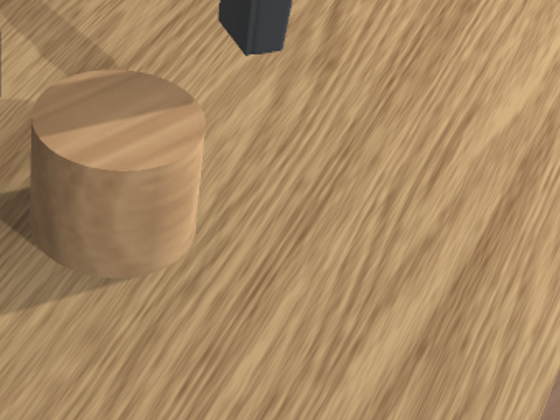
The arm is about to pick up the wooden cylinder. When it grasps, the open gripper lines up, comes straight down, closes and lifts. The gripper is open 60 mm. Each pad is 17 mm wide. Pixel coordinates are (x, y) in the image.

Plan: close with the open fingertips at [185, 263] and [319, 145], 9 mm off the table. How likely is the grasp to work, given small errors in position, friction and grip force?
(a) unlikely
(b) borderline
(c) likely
a
